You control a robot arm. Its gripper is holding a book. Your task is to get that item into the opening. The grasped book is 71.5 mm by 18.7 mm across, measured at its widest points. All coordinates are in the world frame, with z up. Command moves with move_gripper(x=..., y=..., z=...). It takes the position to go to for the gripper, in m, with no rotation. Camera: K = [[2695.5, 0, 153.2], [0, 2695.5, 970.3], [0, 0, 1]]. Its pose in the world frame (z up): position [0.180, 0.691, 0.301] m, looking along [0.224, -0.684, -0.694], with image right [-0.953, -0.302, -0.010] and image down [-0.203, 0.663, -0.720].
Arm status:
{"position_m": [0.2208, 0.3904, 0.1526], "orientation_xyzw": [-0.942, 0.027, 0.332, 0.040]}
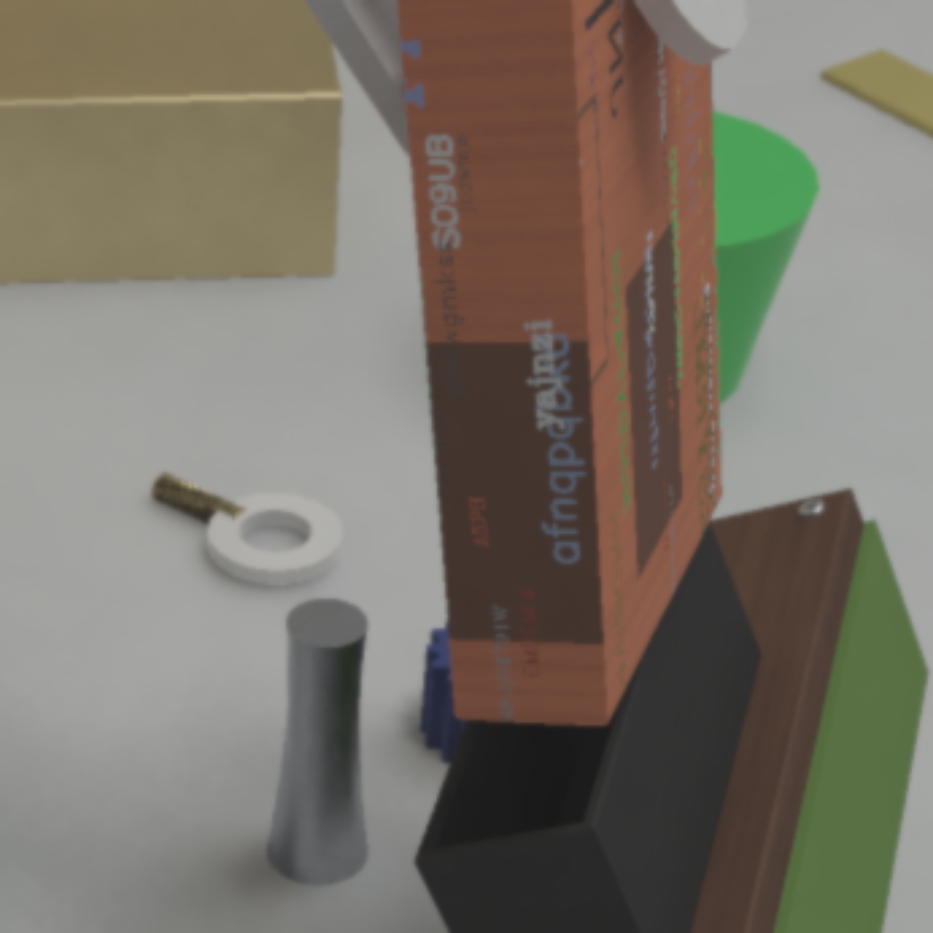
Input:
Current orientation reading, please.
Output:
[-0.942, 0.027, 0.332, 0.040]
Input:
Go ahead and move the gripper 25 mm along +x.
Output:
move_gripper(x=0.2458, y=0.3904, z=0.1526)
